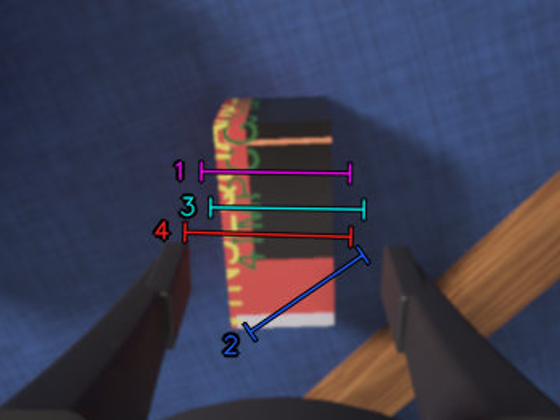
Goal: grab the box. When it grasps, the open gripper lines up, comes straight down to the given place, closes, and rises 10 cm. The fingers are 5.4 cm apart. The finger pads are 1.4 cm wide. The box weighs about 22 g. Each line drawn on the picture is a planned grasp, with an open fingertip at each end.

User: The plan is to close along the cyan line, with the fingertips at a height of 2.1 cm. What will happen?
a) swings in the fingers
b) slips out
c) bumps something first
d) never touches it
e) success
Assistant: e
